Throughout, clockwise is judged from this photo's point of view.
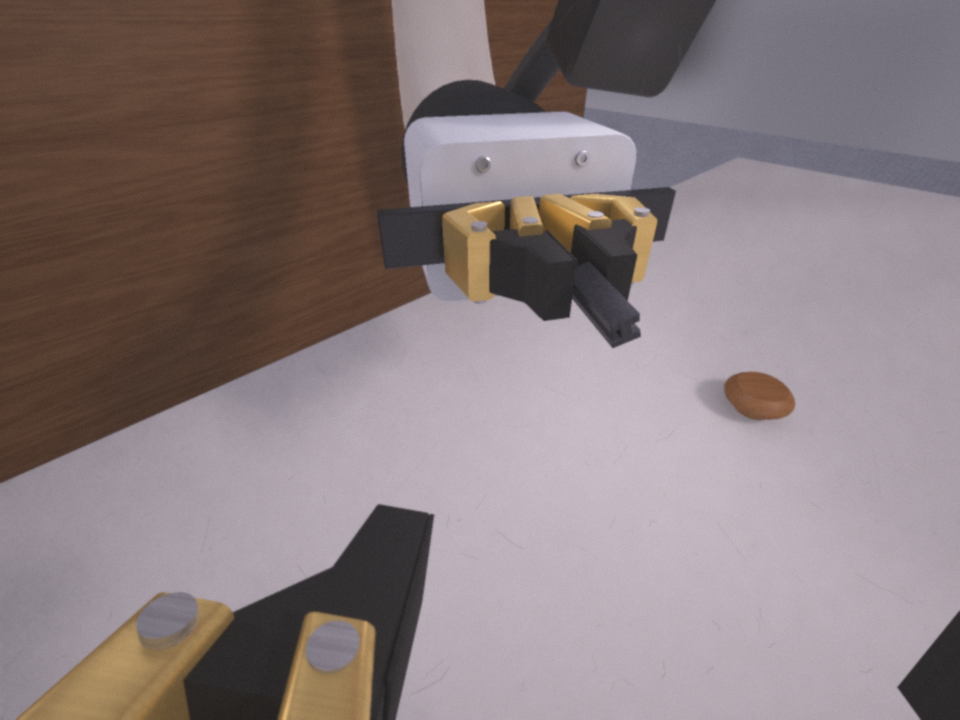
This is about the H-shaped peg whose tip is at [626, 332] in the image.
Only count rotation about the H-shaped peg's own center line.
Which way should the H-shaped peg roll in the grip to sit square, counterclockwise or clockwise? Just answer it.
Clockwise
